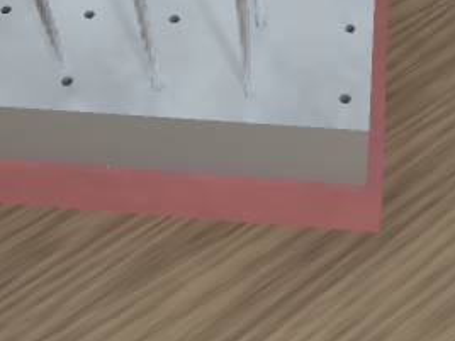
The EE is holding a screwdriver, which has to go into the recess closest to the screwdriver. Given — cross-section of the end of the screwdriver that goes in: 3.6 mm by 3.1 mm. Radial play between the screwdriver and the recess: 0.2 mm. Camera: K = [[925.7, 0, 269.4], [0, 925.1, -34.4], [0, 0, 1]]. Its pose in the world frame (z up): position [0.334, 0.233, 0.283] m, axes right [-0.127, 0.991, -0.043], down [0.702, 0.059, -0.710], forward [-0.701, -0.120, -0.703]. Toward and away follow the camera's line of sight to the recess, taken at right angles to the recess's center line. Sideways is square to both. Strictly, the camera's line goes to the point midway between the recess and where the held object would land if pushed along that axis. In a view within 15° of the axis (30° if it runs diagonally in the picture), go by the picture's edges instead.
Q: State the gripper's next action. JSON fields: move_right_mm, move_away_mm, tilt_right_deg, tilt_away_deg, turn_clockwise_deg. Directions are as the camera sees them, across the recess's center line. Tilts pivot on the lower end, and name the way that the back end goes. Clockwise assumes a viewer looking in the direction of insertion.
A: {"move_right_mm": -0.5, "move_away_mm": 0.2, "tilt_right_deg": 1, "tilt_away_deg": 1, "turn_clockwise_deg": 16}

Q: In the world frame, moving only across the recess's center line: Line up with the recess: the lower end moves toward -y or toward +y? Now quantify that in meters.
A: 0.001 m -y

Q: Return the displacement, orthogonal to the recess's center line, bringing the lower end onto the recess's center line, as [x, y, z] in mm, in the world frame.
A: [0.1, -0.5, 0.0]

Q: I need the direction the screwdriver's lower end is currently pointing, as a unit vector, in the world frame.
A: [-0.02, 0.01, -1.00]

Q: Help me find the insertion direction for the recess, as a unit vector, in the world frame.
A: [0.00, 0.00, -1.00]

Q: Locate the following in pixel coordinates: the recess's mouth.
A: (67, 81)

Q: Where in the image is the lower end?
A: (65, 69)

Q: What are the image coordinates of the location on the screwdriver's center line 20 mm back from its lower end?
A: (50, 27)

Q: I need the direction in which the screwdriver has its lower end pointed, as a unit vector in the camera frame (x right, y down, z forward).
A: [0.06, 0.69, 0.72]

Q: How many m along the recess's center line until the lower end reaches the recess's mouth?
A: 0.006 m

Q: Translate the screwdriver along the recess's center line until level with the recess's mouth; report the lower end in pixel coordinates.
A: (68, 81)
